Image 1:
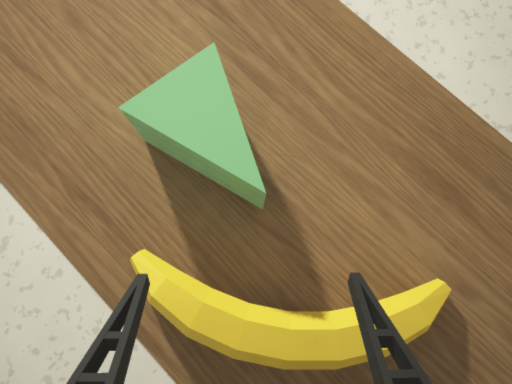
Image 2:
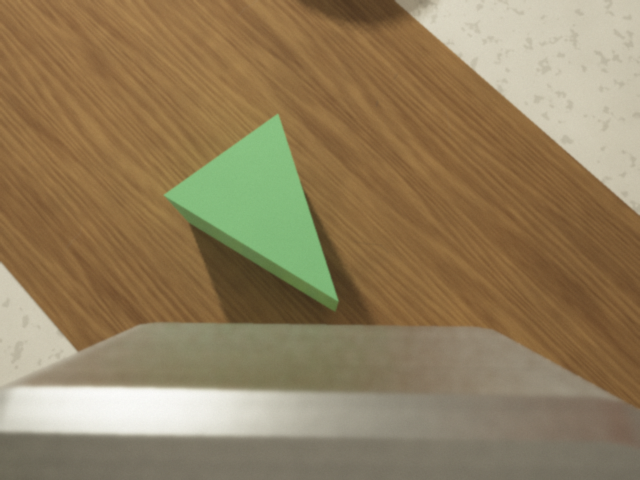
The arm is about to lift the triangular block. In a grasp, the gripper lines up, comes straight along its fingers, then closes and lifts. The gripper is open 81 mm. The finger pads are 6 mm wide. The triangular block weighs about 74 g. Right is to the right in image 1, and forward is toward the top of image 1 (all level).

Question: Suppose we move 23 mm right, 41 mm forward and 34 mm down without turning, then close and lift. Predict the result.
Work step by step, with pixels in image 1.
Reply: Open fingertips: (215, 197) and (368, 196)
Their height above the table: 9 mm
Way in: clear.
The fingers overlap it by 9 mm from their tips.
They only catch its edge, so the first finger pushes it aside.
Answer: A finger catches its edge, and pushes it aside.

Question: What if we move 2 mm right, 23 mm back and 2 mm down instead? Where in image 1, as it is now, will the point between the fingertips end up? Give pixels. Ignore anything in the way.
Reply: (255, 338)

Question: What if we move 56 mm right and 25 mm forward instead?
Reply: (382, 217)

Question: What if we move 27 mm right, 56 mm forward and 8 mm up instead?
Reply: (314, 140)

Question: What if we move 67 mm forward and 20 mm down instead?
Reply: (249, 140)
